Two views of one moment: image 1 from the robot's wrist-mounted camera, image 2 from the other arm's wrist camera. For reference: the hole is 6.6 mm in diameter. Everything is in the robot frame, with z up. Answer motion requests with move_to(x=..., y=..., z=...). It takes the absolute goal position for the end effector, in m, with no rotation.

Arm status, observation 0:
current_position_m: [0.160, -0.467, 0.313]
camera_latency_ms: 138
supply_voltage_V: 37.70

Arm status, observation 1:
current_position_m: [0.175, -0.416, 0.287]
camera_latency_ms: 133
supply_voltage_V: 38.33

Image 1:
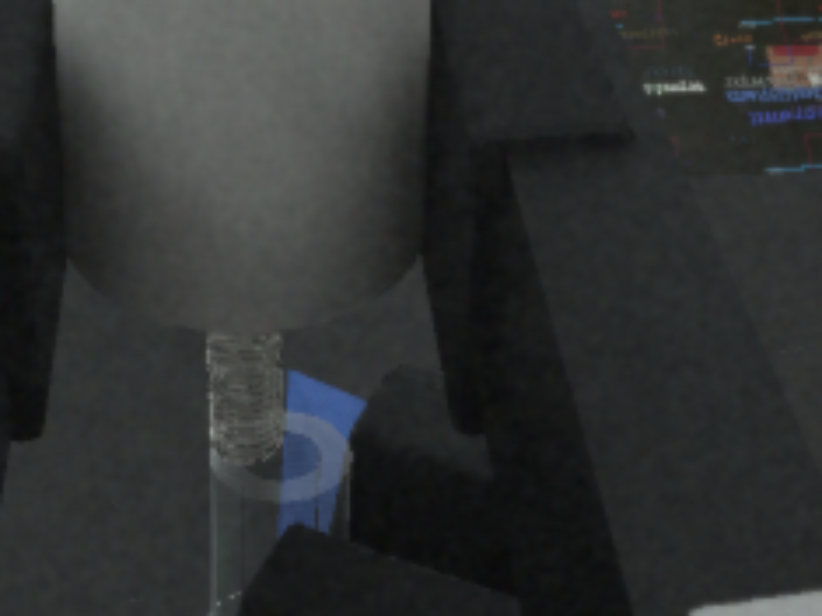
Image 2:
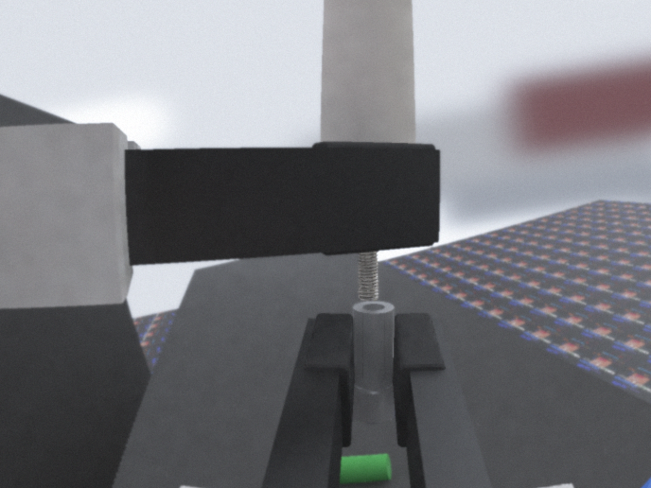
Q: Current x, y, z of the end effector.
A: [0.175, -0.416, 0.287]

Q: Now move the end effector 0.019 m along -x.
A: move_to(x=0.156, y=-0.416, z=0.287)
